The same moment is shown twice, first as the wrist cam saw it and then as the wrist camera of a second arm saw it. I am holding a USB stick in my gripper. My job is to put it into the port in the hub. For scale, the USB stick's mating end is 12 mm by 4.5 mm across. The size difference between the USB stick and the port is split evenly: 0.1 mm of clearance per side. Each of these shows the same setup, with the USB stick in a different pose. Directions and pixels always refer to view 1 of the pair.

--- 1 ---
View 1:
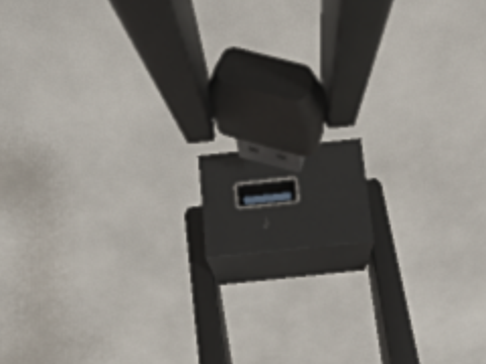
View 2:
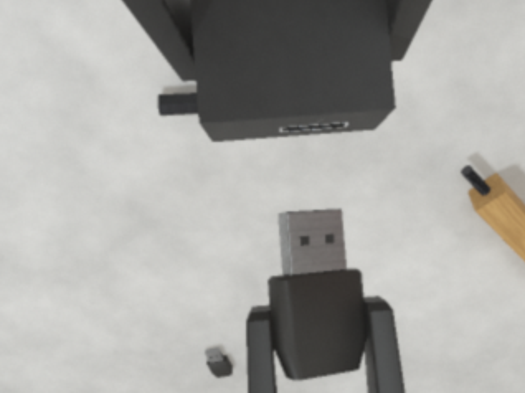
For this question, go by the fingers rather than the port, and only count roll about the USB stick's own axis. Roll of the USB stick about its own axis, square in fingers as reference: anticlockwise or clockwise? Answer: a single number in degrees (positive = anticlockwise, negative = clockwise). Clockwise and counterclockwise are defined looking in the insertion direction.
-22
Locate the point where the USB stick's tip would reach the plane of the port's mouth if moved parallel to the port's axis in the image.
(275, 184)
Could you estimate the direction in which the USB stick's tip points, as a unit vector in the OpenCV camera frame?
[0.05, 0.19, 0.98]

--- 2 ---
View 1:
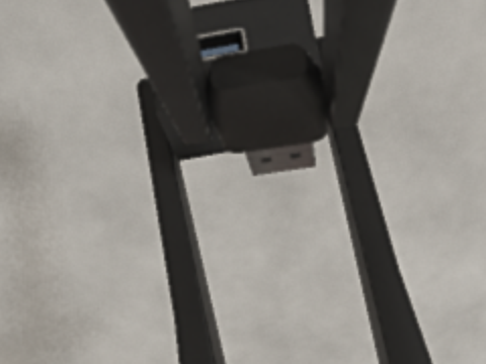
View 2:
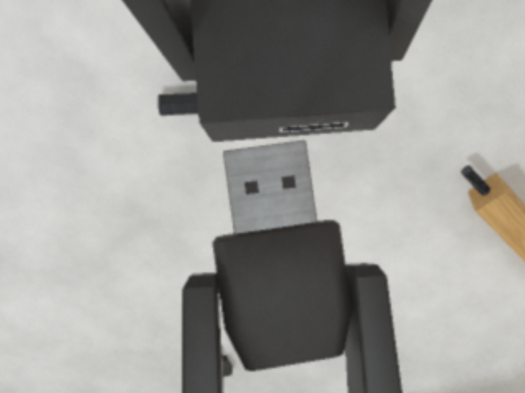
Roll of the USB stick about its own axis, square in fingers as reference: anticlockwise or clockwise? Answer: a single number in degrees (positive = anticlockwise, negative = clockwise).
0
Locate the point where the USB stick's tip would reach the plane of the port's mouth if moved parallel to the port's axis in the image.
(285, 176)
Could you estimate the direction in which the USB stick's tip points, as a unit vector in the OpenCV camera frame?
[0.15, 0.27, 0.95]

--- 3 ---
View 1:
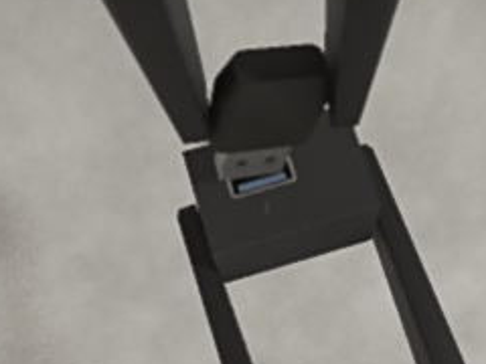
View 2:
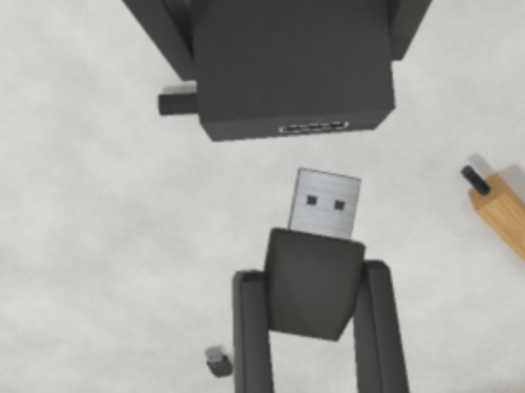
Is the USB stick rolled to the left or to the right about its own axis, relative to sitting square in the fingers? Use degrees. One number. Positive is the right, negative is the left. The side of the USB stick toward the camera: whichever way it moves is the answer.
9
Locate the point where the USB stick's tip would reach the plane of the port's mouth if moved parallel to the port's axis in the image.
(251, 184)
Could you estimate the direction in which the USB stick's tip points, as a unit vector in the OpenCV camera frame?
[-0.18, 0.32, 0.93]

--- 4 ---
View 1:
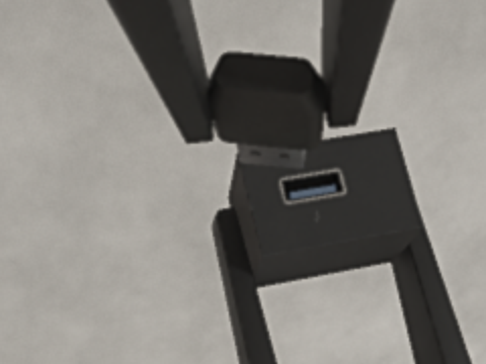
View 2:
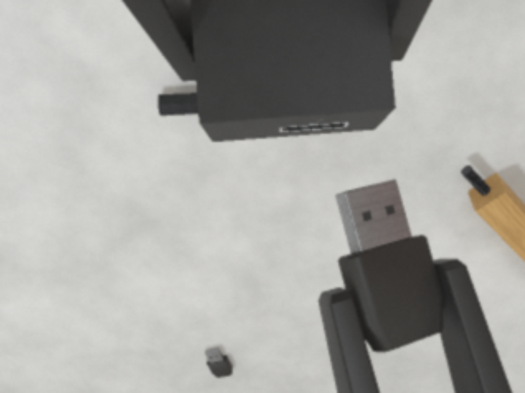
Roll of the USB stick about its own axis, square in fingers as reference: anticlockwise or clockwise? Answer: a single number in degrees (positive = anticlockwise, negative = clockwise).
-13
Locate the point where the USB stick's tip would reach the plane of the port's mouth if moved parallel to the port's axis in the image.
(264, 181)
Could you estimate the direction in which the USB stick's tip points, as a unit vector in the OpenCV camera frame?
[0.05, 0.20, 0.98]
